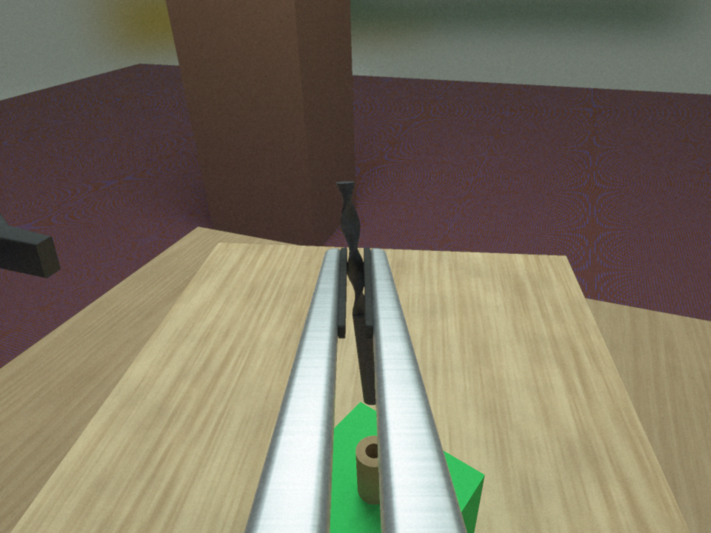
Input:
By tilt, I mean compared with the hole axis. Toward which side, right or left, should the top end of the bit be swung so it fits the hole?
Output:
right
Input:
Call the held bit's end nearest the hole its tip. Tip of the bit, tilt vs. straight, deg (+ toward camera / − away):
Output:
12°
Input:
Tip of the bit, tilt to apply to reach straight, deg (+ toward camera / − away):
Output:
-12°
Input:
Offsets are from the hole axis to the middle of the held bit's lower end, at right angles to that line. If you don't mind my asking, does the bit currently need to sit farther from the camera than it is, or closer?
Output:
closer
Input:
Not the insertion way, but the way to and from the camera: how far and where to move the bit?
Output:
4.2 mm closer to the camera
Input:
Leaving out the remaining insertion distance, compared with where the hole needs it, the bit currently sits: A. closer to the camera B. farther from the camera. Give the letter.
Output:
B
